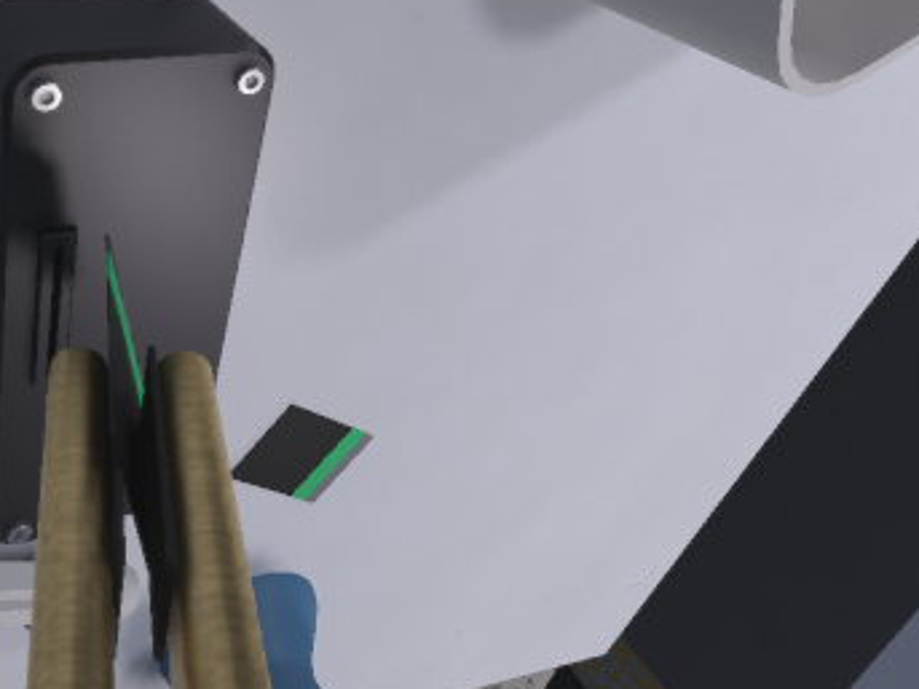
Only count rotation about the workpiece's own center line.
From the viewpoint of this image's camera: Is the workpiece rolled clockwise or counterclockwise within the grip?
Counterclockwise
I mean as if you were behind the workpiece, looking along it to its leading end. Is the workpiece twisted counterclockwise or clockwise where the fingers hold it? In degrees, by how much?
Counterclockwise, 16 deg
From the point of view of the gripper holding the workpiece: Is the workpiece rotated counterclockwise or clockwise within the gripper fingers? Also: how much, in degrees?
Counterclockwise, 16 deg
